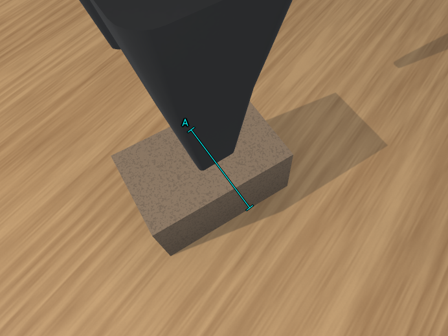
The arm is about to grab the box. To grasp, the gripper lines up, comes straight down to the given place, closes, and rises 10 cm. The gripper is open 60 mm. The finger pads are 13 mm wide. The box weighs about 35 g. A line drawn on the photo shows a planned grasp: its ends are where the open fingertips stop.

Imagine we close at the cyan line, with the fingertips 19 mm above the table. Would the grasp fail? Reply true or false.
false
